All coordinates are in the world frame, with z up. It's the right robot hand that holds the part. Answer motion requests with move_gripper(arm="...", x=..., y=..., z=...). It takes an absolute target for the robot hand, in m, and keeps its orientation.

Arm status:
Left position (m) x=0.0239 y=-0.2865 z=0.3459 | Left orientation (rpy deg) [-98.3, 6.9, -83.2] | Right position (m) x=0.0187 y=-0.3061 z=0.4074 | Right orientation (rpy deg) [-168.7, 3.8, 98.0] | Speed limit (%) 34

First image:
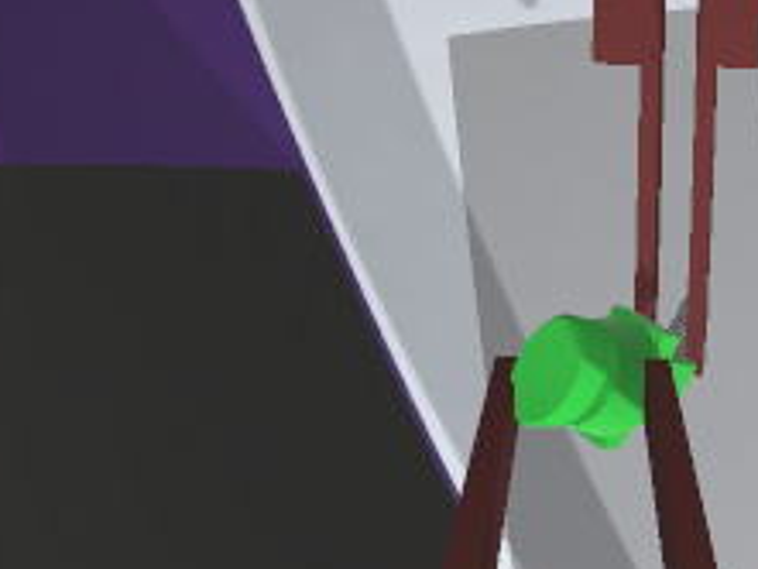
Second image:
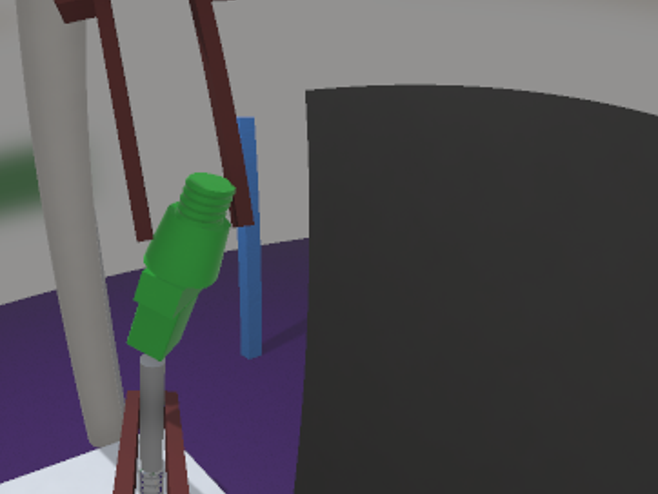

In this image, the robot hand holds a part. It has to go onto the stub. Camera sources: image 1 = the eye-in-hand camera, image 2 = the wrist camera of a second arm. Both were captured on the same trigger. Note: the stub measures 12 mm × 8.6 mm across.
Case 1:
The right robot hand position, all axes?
x=0.0187 y=-0.3061 z=0.4074
